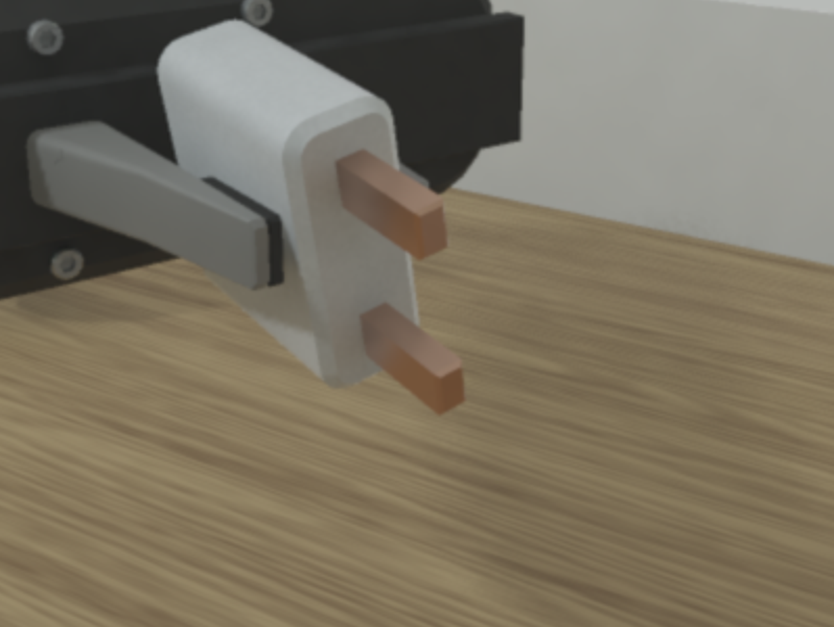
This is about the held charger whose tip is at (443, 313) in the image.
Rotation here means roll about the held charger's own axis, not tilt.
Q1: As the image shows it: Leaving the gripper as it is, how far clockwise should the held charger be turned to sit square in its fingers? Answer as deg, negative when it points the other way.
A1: 12
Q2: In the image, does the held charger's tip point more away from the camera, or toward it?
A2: toward
